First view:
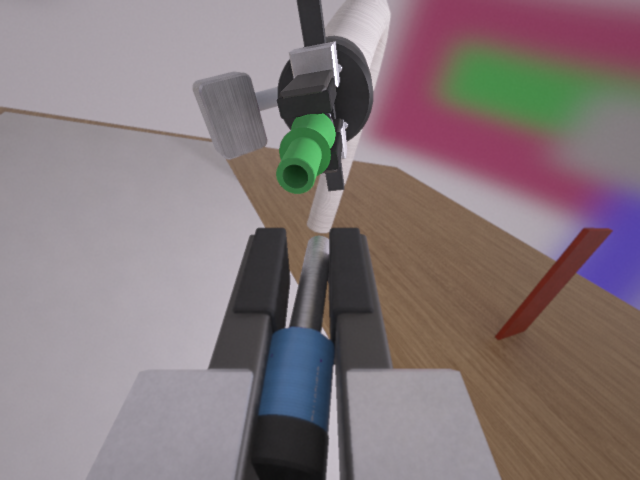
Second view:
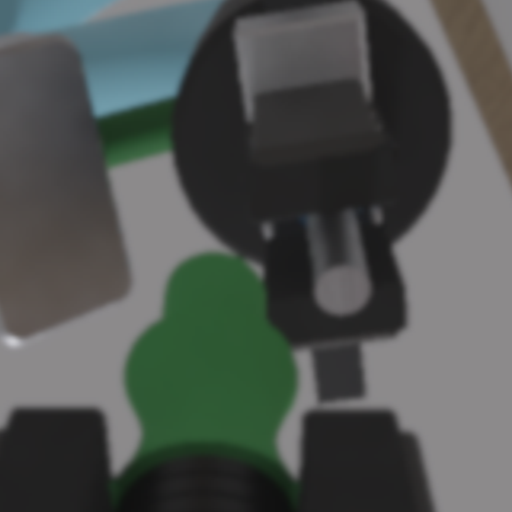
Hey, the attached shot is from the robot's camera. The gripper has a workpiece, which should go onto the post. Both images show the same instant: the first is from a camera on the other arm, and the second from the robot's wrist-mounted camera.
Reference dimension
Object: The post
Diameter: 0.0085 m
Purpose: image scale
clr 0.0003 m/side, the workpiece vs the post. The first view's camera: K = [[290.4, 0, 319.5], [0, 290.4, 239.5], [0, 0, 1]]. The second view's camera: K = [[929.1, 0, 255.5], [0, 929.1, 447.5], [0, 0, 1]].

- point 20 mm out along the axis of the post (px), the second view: (354, 360)

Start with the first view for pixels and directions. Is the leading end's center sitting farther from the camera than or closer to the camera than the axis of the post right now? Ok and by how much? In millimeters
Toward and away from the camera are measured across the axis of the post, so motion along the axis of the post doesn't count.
closer, 15.0 mm
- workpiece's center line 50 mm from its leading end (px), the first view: (314, 131)
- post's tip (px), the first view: (319, 245)
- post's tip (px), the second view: (342, 290)
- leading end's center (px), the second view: (214, 296)
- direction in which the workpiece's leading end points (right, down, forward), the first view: [-0.12, 0.61, -0.78]
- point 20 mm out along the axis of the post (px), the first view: (325, 213)
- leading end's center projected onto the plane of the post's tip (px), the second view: (217, 247)
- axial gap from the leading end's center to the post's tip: 15.0 mm

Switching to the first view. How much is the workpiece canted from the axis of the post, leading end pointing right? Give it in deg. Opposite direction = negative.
-0.5
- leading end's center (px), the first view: (295, 176)
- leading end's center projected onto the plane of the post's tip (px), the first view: (286, 198)
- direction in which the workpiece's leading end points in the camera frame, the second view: [-0.02, -0.63, 0.78]
